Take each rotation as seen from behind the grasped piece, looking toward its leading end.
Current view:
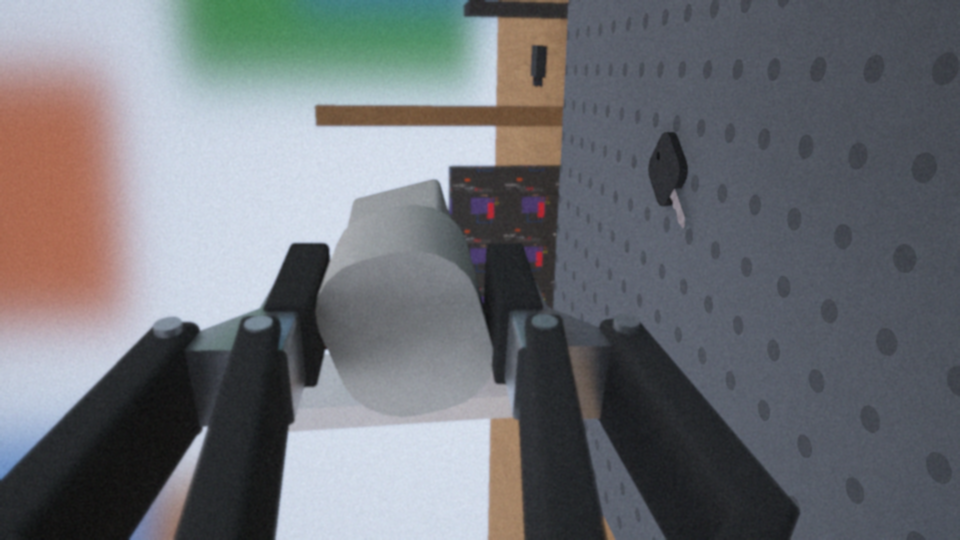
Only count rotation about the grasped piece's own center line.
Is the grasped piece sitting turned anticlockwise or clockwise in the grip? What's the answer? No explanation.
anticlockwise
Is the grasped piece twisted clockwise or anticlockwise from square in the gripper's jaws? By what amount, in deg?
anticlockwise, 16.0 degrees
